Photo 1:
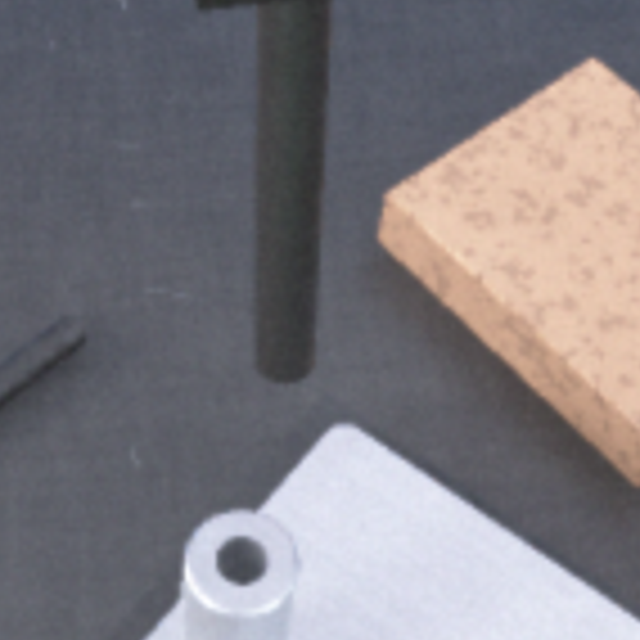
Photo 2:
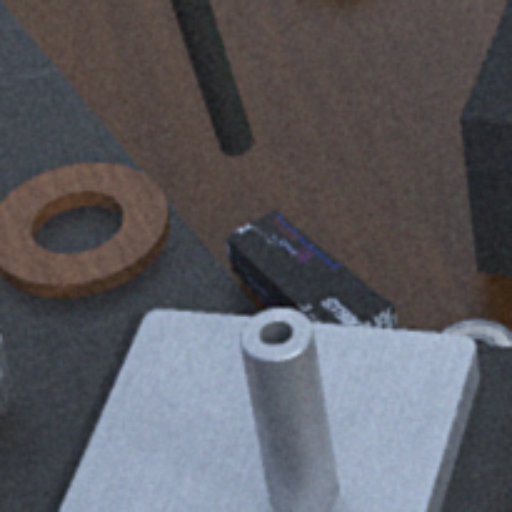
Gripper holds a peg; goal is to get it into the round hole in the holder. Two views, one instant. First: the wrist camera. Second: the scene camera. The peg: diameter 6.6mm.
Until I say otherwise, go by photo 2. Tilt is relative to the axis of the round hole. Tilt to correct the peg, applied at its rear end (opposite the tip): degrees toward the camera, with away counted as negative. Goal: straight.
-4.1°
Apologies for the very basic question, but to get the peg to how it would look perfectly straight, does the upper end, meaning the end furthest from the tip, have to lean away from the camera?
Yes
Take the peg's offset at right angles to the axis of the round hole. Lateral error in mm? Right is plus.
-1.0 mm
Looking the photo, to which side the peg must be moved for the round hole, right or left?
Right
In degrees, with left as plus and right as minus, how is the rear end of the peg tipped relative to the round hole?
+5.8°
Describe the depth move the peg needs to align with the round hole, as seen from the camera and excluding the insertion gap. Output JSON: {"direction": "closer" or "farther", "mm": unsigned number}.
{"direction": "closer", "mm": 2.3}
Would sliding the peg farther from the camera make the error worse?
Yes
